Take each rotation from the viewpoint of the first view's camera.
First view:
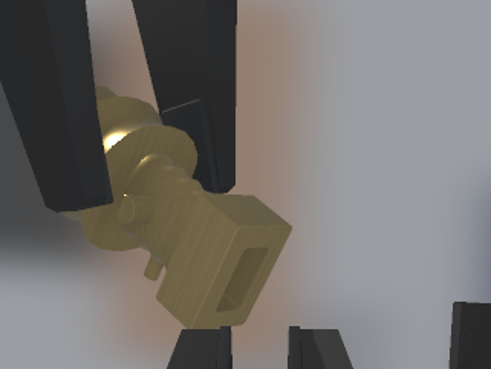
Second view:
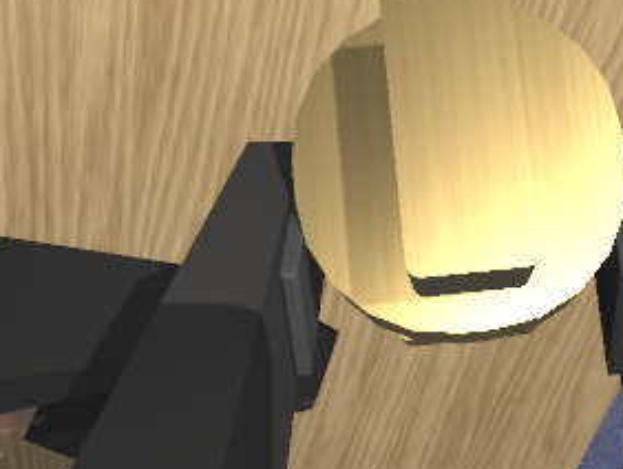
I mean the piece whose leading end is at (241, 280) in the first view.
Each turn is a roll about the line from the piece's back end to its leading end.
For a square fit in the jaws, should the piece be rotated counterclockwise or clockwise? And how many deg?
counterclockwise, 6°

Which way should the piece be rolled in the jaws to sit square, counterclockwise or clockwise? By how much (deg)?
counterclockwise, 6°
